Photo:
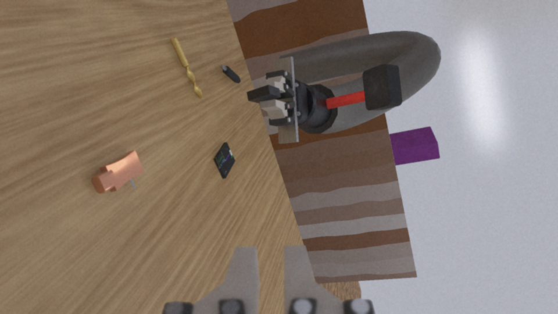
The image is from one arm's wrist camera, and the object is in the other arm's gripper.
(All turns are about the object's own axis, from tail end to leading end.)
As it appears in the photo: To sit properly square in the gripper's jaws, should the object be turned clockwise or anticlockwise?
Clockwise
